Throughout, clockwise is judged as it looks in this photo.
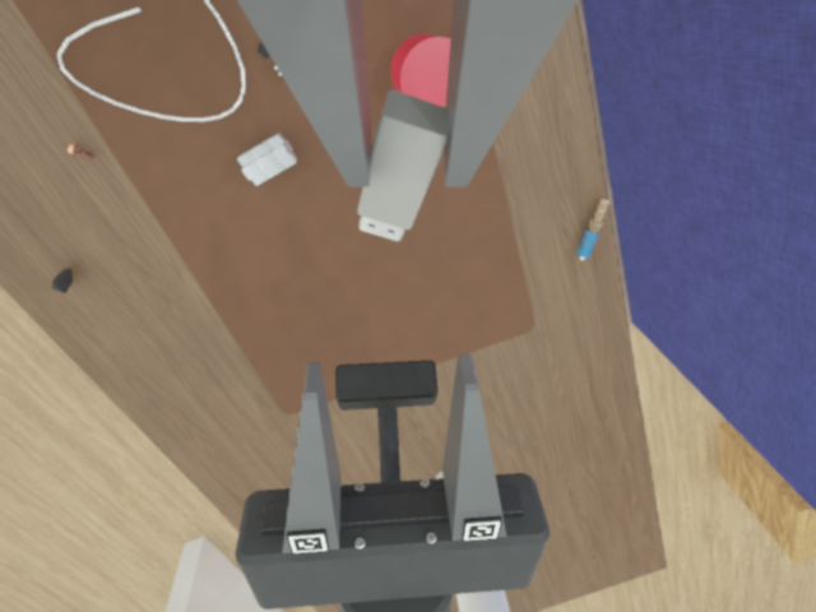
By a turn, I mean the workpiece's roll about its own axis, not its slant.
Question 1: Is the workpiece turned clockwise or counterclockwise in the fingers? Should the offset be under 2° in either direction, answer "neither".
clockwise
